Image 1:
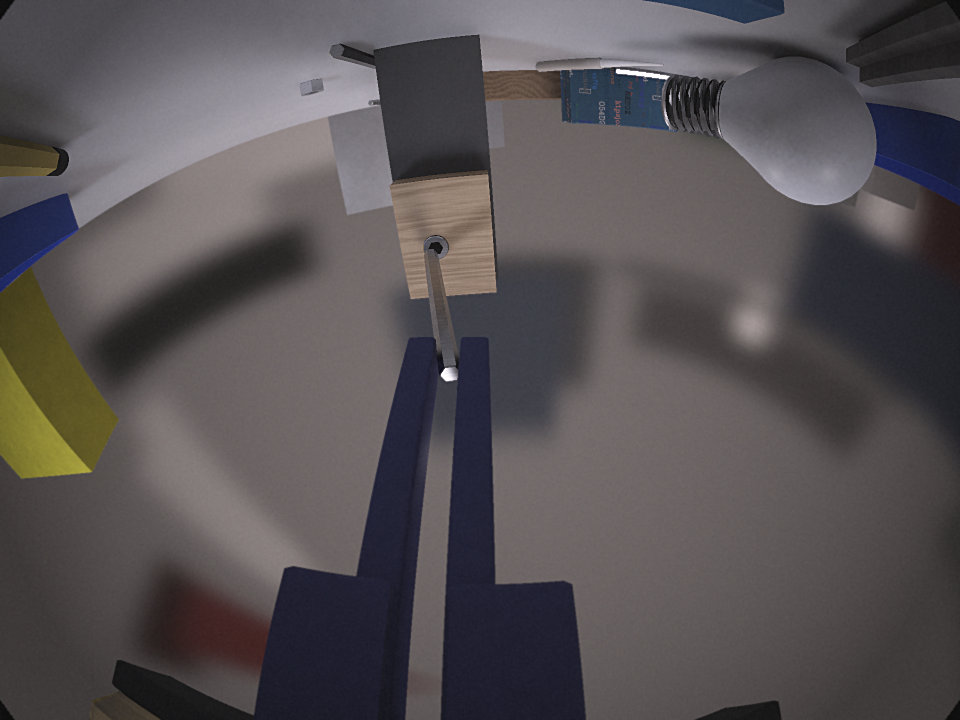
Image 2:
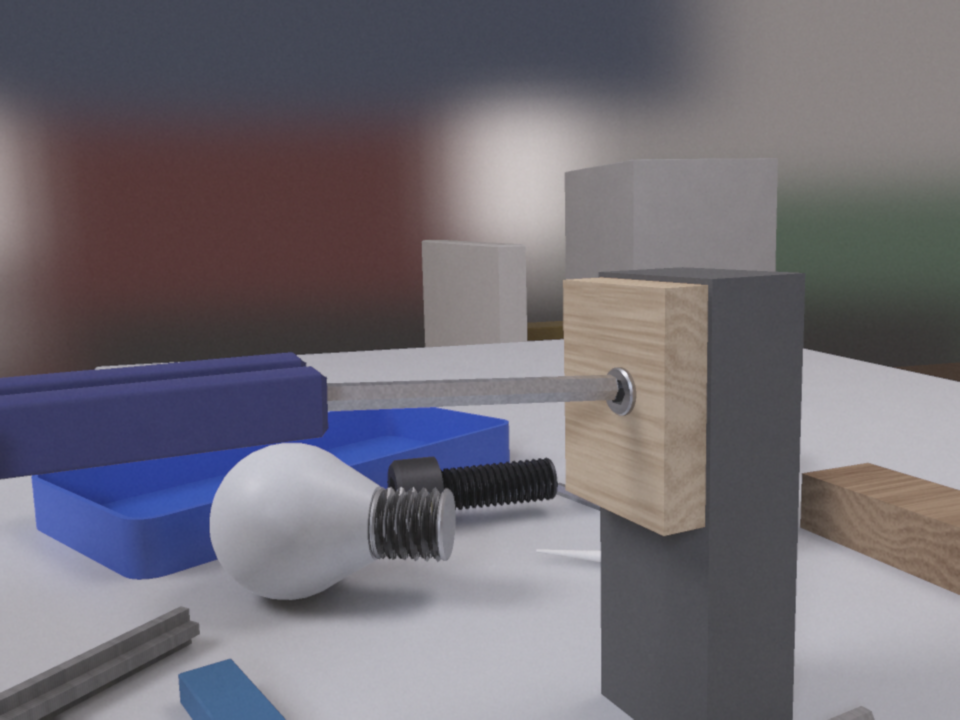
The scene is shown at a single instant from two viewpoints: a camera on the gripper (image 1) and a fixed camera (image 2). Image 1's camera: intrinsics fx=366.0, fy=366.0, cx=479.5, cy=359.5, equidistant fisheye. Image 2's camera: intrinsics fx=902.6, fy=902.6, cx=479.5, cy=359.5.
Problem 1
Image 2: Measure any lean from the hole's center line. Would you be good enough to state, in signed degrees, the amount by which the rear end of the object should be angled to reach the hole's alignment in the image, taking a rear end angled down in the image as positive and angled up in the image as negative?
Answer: +5°
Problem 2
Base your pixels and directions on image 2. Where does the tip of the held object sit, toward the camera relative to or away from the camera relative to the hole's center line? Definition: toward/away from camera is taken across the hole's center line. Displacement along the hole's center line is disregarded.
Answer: toward
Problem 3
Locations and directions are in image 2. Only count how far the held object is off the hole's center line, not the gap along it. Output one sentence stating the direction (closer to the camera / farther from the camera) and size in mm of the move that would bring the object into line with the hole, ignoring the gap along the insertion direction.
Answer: Move it 2.5 mm farther from the camera.
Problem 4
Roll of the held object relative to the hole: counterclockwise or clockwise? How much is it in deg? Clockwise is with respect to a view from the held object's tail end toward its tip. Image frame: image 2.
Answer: clockwise, 5°
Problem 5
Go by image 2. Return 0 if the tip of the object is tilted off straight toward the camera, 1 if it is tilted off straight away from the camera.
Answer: 0
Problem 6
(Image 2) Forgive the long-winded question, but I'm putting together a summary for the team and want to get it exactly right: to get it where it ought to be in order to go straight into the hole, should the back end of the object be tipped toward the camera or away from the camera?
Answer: Toward
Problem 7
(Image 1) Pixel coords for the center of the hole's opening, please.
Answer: [435, 248]
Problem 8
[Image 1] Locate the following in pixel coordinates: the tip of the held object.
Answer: [430, 254]
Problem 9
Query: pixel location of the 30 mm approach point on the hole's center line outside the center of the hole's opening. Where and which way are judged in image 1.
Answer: [427, 277]
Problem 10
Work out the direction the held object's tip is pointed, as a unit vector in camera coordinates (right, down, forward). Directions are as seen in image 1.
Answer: [-0.18, -0.64, 0.75]
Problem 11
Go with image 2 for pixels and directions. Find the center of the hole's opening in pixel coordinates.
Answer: [616, 391]
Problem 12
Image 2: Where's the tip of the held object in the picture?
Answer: [613, 387]
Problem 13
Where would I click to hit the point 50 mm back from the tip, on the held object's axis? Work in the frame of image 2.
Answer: [401, 394]
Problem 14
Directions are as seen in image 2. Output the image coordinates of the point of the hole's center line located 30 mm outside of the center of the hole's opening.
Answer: [504, 406]
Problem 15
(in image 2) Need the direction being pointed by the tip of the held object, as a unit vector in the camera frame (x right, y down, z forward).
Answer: [0.96, -0.02, 0.29]
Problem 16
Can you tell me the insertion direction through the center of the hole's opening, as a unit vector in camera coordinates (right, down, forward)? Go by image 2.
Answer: [0.89, -0.09, 0.44]
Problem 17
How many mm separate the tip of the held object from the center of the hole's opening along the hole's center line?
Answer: 2.4 mm
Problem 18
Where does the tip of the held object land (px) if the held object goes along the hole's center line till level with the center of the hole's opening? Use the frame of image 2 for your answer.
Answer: [622, 386]
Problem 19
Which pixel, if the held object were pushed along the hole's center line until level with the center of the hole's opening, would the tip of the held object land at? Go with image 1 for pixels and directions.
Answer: [431, 252]
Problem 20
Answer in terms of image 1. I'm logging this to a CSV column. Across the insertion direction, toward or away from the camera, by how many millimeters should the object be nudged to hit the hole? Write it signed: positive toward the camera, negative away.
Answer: 2.4
